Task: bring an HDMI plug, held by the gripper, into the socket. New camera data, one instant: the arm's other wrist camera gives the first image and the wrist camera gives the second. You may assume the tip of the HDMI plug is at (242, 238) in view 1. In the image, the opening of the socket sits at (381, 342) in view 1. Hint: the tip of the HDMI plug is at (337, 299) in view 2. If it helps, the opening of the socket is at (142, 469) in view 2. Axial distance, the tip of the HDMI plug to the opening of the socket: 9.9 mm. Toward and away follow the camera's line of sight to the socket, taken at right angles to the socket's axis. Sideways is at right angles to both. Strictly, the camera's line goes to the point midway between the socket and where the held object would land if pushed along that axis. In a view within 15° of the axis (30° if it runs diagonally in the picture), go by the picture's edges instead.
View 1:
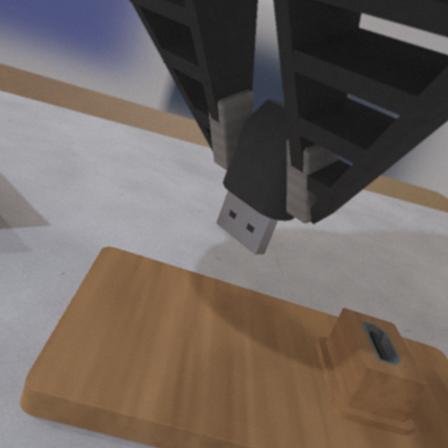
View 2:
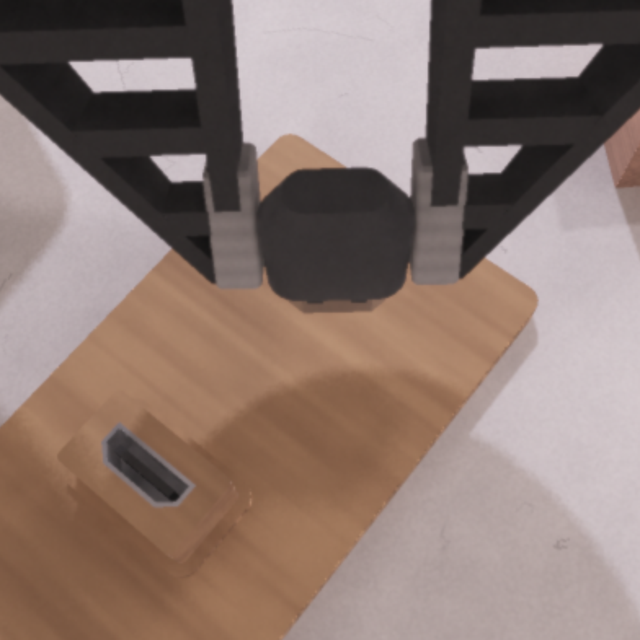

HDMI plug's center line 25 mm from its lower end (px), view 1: (284, 130)
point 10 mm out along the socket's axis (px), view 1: (401, 305)
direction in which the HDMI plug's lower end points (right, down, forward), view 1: [-0.34, 0.88, 0.33]
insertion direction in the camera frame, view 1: [-0.34, 0.88, 0.33]
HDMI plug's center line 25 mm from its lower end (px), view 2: (335, 210)
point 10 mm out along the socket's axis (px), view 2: (126, 452)
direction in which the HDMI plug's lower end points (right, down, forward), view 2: [0.04, 0.37, 0.93]
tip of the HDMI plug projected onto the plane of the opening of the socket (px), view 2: (337, 325)
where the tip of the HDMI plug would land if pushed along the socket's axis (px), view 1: (227, 277)
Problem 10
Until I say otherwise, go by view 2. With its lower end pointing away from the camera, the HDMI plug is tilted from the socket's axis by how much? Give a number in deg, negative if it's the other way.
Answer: 0
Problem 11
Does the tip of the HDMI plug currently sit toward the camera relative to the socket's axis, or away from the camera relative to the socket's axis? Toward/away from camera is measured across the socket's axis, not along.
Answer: away
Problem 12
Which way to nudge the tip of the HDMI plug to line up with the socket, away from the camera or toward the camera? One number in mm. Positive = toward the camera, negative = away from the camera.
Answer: 11.2
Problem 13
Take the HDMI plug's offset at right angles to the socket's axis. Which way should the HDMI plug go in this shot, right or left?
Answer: It should go left.
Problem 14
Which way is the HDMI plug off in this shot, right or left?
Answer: It's off to the right.
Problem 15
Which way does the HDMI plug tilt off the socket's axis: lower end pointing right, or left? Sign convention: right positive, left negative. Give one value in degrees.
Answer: 0
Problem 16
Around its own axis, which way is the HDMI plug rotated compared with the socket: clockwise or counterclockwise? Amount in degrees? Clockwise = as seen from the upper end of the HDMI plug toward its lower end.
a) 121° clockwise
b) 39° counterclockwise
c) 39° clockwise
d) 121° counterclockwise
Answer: b
